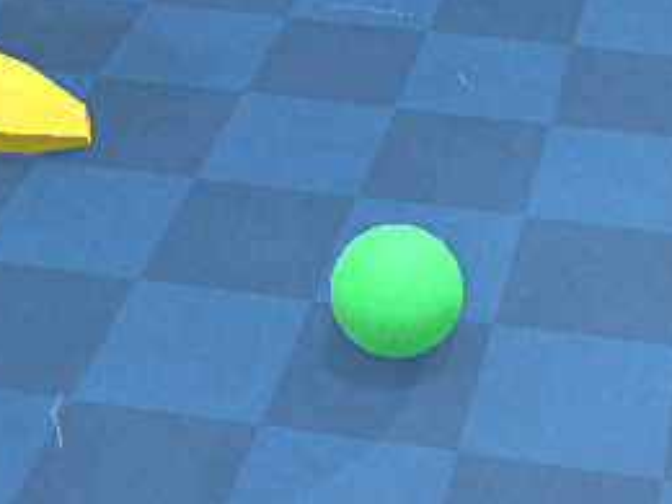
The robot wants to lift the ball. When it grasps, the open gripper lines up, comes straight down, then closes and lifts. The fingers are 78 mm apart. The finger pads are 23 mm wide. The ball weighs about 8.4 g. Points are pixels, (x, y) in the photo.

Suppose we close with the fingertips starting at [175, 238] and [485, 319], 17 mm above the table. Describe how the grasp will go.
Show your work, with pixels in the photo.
Way in: clear.
The fingers overlap it by 13 mm from their tips.
Width at the pads: 29 mm
Once gripped, the pads press on it about 10° from head-on.
Weight: about 8.4 g
Center of mass: [396, 291], 3 mm horizontally from the middle of where it's gripped
The pads can hold that.
Answer: It's held firmly, and lifts cleanly.
